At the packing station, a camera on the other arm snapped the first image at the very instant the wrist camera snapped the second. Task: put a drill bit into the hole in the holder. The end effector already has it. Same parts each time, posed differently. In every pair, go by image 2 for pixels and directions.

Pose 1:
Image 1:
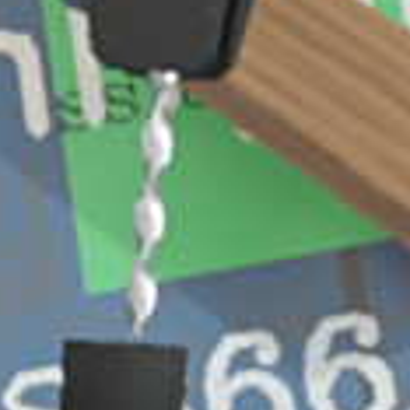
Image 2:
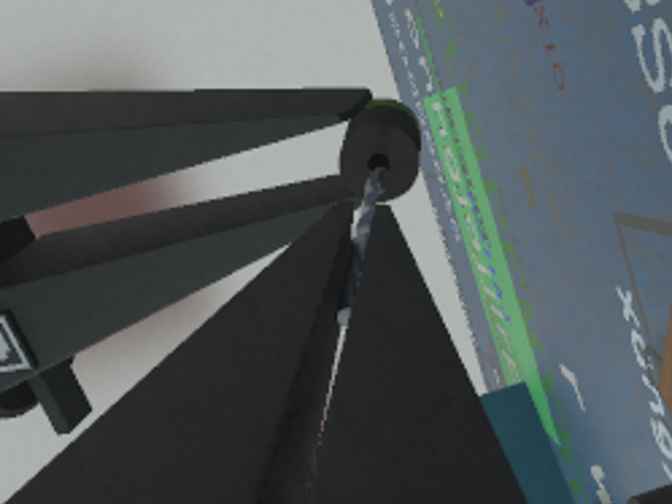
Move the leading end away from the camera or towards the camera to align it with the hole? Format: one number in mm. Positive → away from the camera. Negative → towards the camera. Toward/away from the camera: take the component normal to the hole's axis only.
-1.5
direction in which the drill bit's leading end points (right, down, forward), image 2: [0.07, -0.39, 0.92]
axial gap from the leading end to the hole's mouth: 1.3 mm

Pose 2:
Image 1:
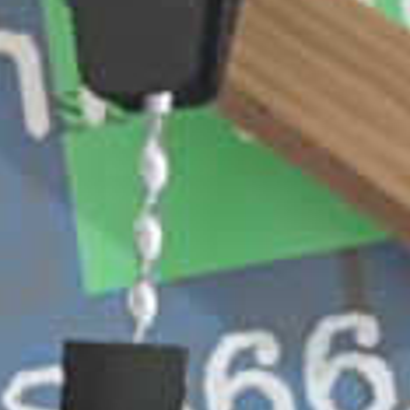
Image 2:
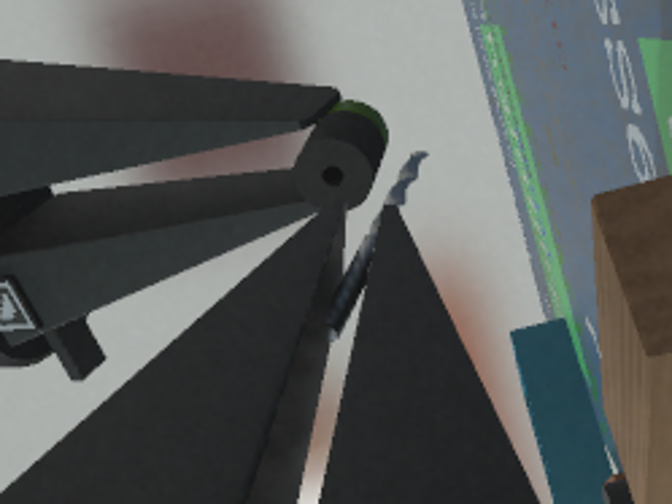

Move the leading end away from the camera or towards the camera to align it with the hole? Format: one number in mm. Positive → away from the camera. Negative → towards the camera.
11.4
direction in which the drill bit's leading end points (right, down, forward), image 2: [0.26, -0.50, 0.83]
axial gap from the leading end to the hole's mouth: 0.4 mm

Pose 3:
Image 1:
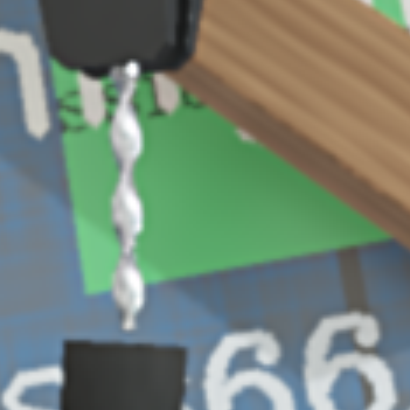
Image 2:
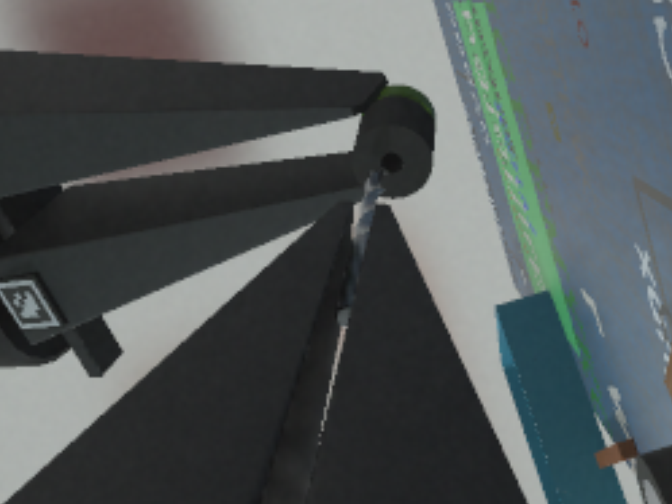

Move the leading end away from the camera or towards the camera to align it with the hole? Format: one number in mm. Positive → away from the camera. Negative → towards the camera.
-1.9
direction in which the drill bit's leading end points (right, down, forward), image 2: [0.07, -0.39, 0.92]
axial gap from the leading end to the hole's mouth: 1.8 mm
